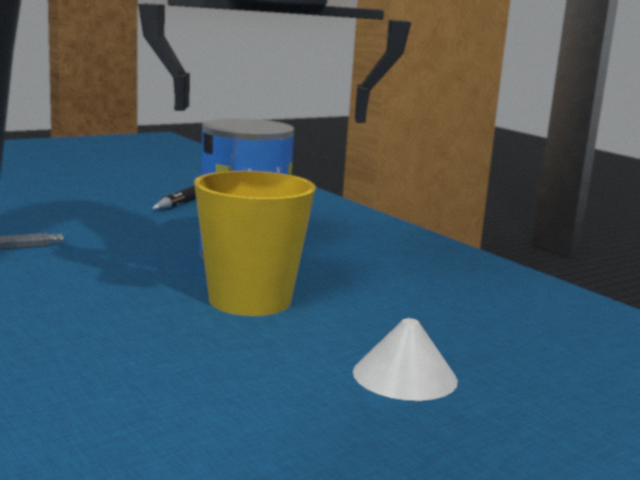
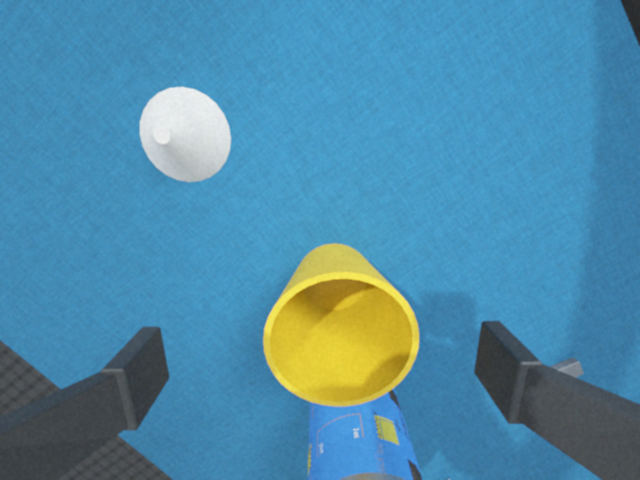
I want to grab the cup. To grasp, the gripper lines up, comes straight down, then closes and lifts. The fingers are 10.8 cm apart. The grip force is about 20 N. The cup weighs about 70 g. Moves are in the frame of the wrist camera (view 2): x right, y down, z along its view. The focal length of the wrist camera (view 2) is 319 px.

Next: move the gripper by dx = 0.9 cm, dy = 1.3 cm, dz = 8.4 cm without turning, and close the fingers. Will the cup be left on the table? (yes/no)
no

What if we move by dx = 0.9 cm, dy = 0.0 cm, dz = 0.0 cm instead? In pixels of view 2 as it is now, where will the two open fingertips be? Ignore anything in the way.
(192, 352) and (503, 347)

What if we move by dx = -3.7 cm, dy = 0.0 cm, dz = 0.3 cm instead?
(65, 349) and (368, 344)

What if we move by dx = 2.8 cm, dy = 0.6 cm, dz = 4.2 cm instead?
(266, 334) and (491, 331)

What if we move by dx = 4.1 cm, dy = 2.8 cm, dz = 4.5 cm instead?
(293, 377) and (514, 374)
